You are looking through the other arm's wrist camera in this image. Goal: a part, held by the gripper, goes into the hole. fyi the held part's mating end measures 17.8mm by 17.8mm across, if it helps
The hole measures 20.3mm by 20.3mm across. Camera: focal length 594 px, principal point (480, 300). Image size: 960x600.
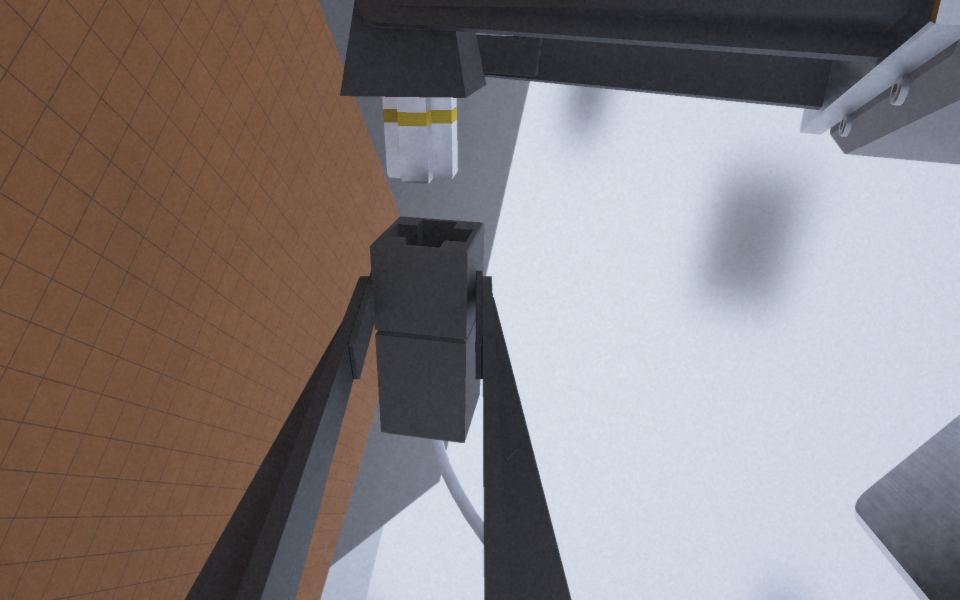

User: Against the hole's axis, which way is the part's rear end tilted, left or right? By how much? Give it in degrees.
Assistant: left, 1°
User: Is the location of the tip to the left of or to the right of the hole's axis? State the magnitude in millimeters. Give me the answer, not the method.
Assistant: left, 2 mm
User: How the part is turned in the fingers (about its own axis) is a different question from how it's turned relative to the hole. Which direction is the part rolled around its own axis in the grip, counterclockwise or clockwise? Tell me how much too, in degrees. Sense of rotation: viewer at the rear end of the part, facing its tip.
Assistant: counterclockwise, 10°
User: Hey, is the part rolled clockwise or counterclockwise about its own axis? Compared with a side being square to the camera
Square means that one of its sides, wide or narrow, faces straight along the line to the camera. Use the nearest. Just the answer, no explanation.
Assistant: clockwise
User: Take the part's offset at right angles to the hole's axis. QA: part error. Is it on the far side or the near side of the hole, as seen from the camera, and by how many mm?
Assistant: Far side, 17 mm
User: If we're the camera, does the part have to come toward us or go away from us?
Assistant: toward us
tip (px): (423, 175)
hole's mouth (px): (430, 232)
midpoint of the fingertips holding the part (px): (399, 29)
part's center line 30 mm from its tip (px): (418, 56)
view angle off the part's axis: 77°
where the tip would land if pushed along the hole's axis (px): (423, 213)
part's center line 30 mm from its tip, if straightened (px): (420, 56)
